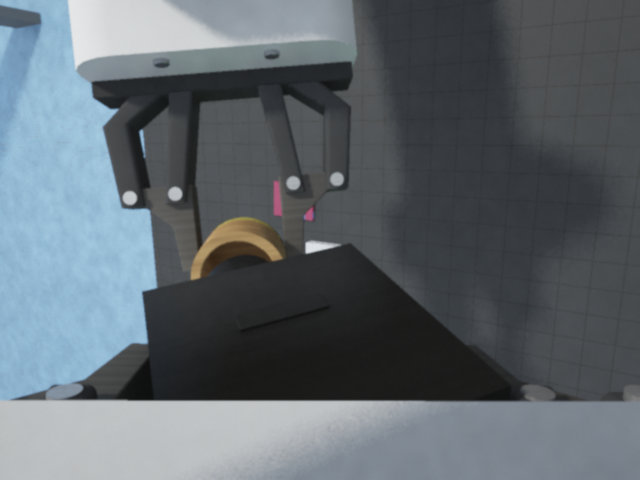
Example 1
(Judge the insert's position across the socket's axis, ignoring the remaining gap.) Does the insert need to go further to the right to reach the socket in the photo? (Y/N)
N
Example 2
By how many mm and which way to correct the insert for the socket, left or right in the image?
1.6 mm left
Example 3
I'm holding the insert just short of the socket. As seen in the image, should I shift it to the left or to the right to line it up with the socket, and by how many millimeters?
To the left, 1.6 mm
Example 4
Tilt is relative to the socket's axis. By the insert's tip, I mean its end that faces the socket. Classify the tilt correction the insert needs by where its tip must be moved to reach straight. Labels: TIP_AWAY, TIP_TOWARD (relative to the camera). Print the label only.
TIP_AWAY
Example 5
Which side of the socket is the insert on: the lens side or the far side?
the lens side
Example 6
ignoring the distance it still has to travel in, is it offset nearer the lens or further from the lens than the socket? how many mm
nearer the lens, 5.6 mm
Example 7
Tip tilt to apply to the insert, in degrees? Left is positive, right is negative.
-20°
